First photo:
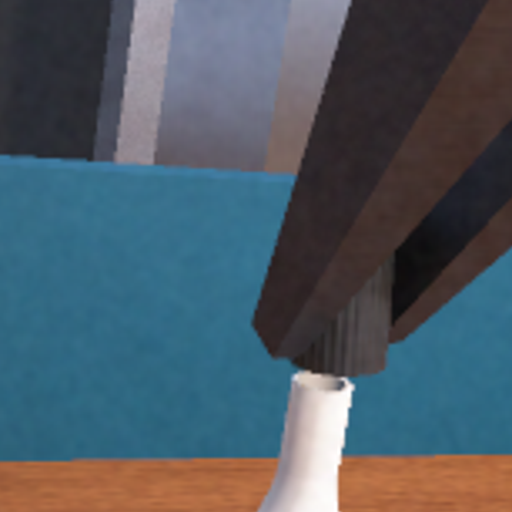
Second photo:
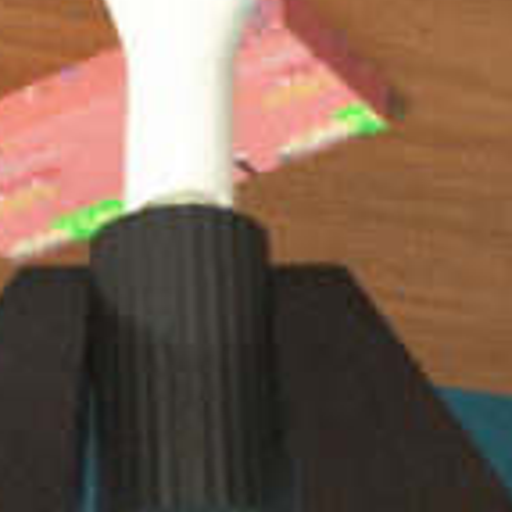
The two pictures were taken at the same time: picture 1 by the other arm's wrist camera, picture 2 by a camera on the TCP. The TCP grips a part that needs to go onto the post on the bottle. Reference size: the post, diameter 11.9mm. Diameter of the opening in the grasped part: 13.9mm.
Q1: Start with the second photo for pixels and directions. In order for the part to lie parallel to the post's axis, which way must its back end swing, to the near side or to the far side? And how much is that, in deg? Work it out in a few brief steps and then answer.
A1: If it were straight, the part would be seen about 60° from end-on
It's seen about 65° from end-on
Its back end leans 65 - 60 = 5° to the far side, so its leading end points to the near side
Answer: Near side, 5°
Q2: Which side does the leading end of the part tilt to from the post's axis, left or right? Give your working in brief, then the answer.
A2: Leading end at [179, 242]
20 mm back along its center line: [186, 422]
If it were straight, that would be at [177, 415]
The difference has a component of 9.2 px right
At about 9.94 px/mm, that's 9.2 / 9.94 = 0.9 mm
Its back end leans asin(0.9 / 20) = 3° that way, so its leading end points left
Answer: Left
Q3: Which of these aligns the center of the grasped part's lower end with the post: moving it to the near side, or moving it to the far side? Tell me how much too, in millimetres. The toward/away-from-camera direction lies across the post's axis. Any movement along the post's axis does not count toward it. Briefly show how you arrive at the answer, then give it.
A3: The second photo: leading end at [179, 242], post at [180, 217]
The first photo: leading end at [337, 362], post at [322, 381]
Let g be the gap along the axis, d the offset away from the second photo's camera, and s the offset to the right in the second photo
s ≈ -0.1 mm
In the second photo it looks 2.6 mm out along the axis: 0.85 g + 0.52 d = 2.6
In the first photo it looks 2.3 mm across the axis (right is positive): -0.69 d - 0.73 s = 2.3
Solving: g = 5.0 mm, d = -3.2 mm
Answer: Far side, 3.2 mm
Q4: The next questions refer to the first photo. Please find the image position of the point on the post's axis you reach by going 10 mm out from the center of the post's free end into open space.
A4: [330, 333]
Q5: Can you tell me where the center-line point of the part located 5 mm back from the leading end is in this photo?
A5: [339, 338]
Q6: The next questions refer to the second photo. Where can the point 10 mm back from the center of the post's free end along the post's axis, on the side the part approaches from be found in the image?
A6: [179, 298]
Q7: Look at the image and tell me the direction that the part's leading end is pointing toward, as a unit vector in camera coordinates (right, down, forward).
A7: [-0.04, -0.93, 0.37]
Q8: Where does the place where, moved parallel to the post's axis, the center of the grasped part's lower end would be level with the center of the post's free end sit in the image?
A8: [179, 202]
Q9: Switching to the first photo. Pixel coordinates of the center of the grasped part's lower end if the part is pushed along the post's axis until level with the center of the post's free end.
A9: [333, 387]
